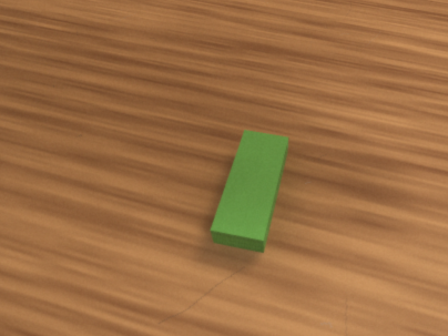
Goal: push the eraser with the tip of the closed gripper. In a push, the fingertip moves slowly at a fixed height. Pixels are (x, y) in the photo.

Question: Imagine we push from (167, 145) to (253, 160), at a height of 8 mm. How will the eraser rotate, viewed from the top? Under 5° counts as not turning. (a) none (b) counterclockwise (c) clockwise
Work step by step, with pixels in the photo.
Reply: In the photo, it goes mostly right.
The center of mass is at (253, 186).
The push's line passes above the center of mass.
Pushing right, above the center of mass, turns it clockwise.
Answer: c
